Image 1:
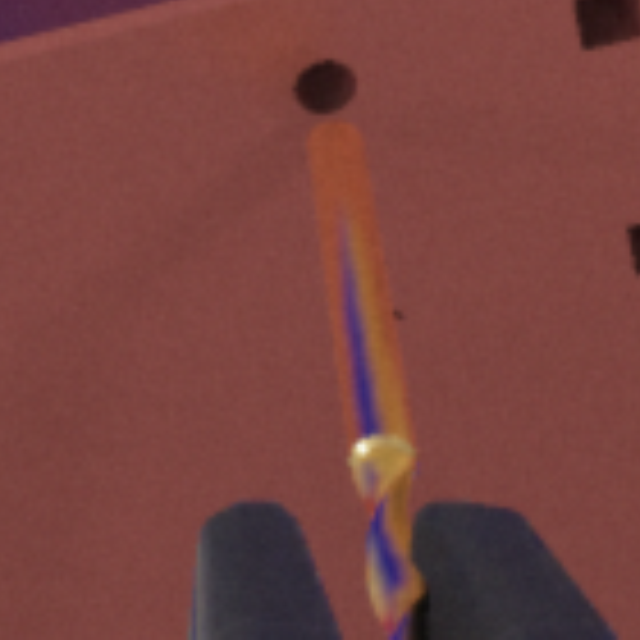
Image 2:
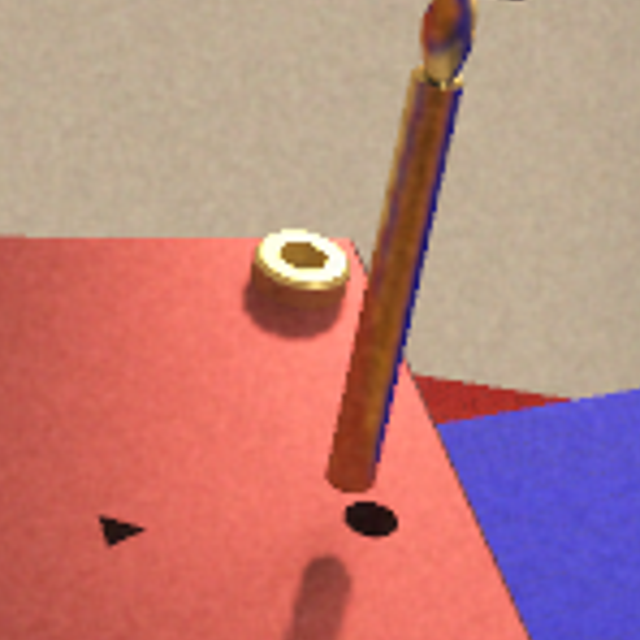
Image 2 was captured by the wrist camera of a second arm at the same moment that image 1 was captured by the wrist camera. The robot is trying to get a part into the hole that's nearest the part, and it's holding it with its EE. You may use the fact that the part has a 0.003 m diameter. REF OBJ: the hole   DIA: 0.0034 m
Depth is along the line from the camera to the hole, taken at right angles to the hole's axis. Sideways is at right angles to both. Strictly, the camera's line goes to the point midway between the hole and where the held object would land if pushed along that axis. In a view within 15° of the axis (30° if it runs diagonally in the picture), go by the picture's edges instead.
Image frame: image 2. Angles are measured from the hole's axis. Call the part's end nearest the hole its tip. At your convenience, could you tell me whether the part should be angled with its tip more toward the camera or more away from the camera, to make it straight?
Away
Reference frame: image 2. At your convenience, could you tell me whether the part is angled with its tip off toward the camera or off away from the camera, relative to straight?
Toward
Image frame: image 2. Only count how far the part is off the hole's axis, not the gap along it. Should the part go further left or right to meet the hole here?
right
